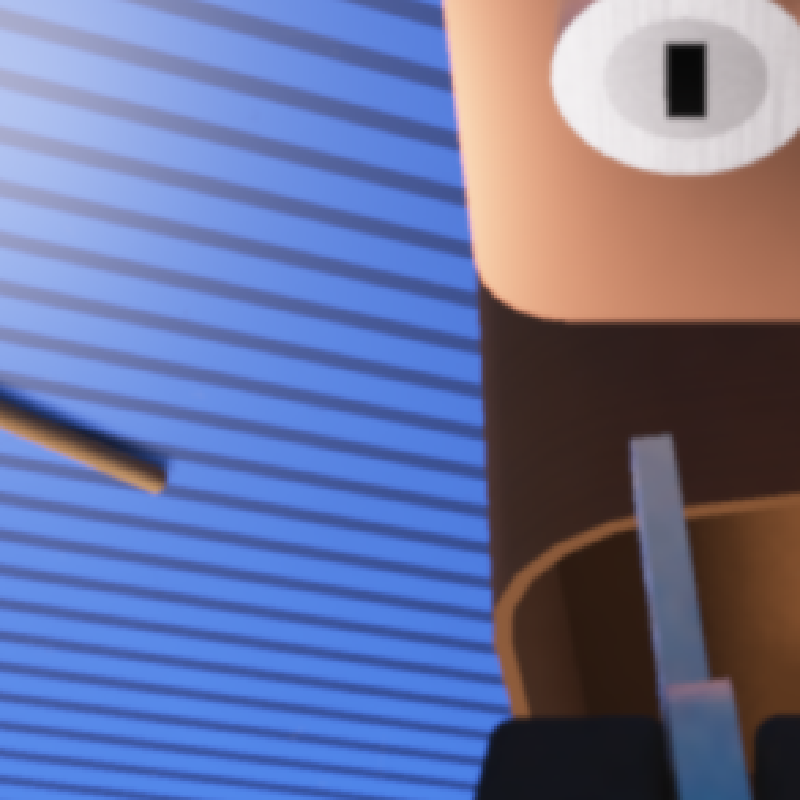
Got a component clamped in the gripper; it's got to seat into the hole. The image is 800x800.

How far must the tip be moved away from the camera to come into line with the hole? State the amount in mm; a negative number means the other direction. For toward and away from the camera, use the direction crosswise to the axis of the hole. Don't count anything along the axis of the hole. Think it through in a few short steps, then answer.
Tip at (650, 453), hole at (686, 80)
Gap along the axis ≈ 37.3 mm
Pushed straight in, it lands at (655, 96)
Its miss has a component of 16.5 px farther from the camera
Scale that way ≈ 8.7 px/mm
Offset = 16.5 / 8.7 = 1.9 mm
=> -1.9
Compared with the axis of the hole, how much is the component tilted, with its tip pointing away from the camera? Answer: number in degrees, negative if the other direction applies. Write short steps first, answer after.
If it were straight, the component would be seen about 53° from end-on
It's seen about 39° from end-on
Its tail end leans 53 - 39 = 14° closer to the camera, so its tip points farther from the camera
=> 14
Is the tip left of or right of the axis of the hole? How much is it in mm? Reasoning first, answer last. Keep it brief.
Tip at (650, 453), hole at (686, 80)
Gap along the axis ≈ 37.3 mm
Pushed straight in, it lands at (655, 96)
Its miss has a component of 30.1 px left
Scale that way ≈ 11.95 px/mm
Offset = 30.1 / 11.95 = 2.5 mm
=> Left, 2.5 mm
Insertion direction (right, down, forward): [-0.03, -0.78, 0.63]
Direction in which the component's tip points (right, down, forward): [-0.14, -0.60, 0.79]
